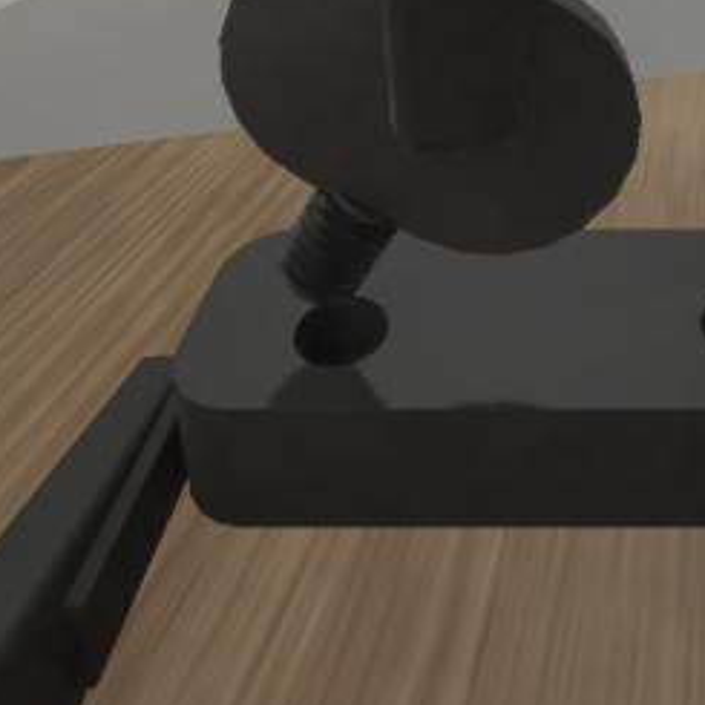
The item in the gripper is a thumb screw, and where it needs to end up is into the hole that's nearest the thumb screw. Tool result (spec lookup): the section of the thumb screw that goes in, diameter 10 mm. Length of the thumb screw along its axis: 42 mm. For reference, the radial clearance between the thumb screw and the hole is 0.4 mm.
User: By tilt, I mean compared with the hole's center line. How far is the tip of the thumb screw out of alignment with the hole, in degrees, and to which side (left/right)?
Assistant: 29 degrees, left
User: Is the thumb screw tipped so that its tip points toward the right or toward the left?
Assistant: Its tip points toward the left.
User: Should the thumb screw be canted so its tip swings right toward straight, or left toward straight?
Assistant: Right
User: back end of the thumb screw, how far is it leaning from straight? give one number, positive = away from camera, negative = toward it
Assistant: -11°
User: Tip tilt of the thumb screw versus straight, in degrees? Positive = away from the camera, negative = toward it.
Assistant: +11°
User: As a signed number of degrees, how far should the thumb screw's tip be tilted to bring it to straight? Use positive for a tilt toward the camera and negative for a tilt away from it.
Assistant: +11°
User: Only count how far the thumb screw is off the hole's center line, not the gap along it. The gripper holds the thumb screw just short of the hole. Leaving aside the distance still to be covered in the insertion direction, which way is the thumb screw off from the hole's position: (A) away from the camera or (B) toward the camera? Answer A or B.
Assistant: B
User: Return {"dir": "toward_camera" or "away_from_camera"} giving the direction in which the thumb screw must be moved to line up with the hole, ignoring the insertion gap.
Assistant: {"dir": "away_from_camera"}
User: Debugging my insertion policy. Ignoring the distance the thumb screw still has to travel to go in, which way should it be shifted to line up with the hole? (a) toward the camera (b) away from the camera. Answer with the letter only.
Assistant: b
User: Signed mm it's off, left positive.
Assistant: 2.1 mm
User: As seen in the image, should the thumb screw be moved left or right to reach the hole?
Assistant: Right
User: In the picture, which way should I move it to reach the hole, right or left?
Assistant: right
